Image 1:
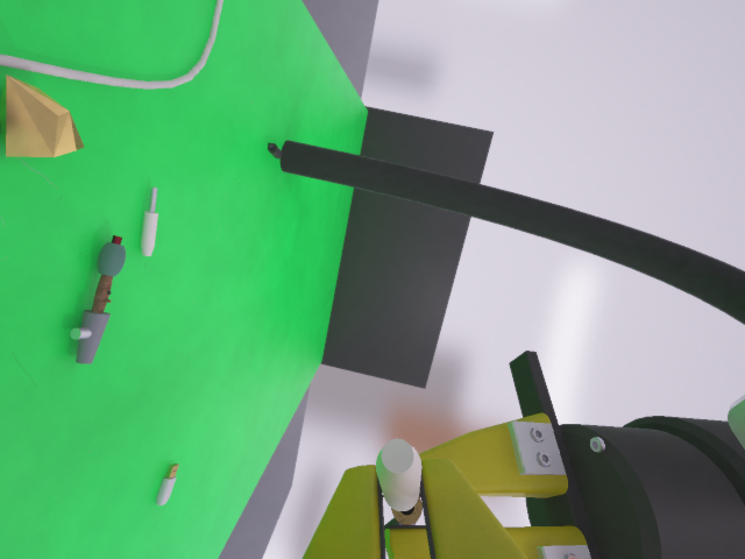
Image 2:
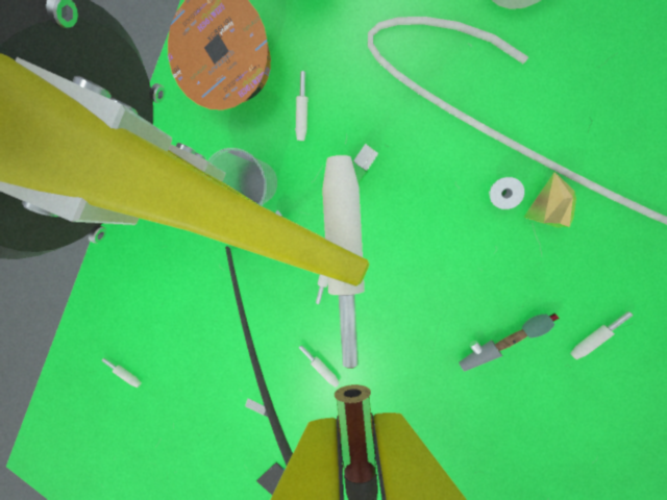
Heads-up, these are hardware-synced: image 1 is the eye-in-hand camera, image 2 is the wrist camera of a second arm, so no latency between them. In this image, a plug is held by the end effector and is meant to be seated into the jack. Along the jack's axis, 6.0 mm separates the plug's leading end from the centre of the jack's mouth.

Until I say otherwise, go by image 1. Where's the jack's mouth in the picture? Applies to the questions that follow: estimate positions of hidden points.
(406, 506)
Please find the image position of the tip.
(402, 503)
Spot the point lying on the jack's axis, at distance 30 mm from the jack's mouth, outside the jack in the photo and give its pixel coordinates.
(406, 491)
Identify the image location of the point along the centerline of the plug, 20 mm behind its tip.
(400, 488)
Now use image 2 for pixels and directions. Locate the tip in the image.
(350, 366)
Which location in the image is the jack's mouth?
(352, 393)
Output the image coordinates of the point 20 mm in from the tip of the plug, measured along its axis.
(346, 283)
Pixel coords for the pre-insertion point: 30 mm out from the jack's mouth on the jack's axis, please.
(340, 267)
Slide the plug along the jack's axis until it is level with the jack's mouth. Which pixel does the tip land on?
(353, 390)
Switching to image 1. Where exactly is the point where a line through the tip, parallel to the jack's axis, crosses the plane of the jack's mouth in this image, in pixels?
(402, 505)
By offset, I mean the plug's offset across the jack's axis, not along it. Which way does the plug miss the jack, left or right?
left
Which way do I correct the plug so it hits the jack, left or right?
right
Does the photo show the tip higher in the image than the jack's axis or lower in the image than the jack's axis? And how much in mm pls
0 mm
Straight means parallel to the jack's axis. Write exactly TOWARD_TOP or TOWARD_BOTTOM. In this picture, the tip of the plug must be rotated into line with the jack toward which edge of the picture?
TOWARD_TOP
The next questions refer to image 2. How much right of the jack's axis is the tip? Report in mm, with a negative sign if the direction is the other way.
0
